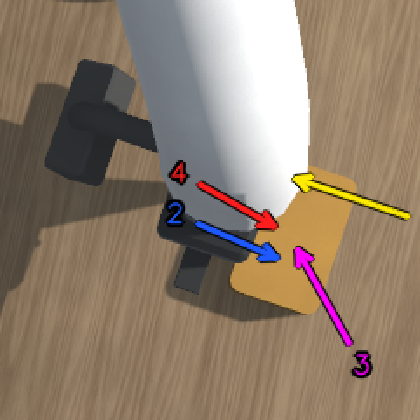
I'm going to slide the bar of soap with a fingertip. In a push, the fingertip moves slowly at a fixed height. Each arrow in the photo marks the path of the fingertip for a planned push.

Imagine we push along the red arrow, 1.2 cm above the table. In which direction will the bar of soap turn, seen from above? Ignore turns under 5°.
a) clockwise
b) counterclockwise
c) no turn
c
